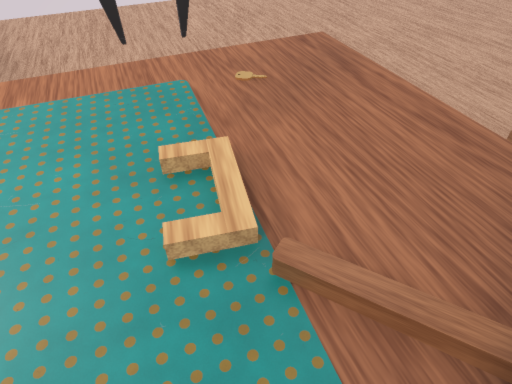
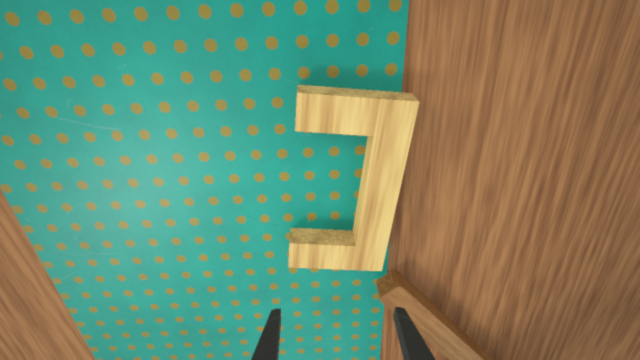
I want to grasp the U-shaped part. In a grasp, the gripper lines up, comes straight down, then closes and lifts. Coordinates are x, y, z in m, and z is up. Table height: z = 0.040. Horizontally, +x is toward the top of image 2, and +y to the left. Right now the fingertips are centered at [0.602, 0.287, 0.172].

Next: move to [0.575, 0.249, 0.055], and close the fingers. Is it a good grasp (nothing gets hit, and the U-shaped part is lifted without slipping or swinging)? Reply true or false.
true
